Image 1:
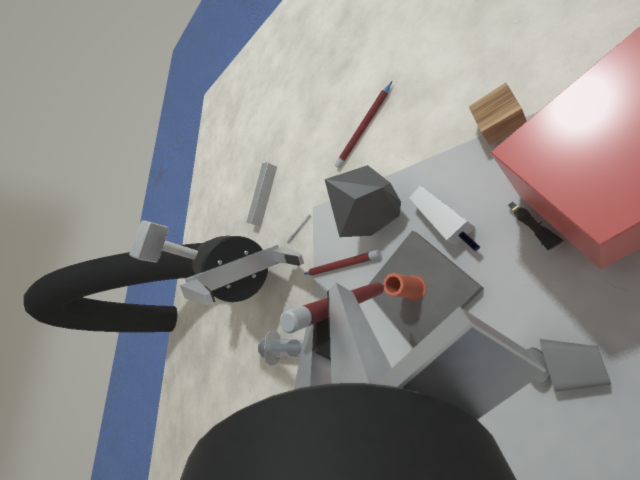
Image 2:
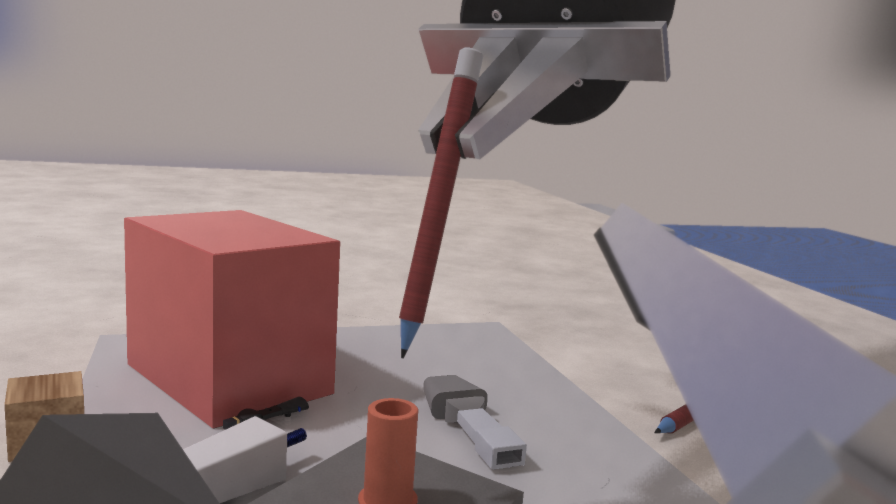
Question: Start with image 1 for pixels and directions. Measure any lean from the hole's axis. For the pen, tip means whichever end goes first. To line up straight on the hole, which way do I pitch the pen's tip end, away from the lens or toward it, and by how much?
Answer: Toward the lens, 14°
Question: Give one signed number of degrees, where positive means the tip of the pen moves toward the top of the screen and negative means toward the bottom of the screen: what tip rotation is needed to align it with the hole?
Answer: -10
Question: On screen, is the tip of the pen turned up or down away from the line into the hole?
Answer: up
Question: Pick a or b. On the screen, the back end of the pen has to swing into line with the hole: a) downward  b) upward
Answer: b
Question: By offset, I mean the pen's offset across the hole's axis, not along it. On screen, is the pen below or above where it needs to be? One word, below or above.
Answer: below
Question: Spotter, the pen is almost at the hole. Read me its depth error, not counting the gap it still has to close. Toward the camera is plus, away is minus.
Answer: +4 mm
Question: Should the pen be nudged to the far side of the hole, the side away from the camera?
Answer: Yes
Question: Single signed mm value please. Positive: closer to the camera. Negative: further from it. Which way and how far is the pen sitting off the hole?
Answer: 4
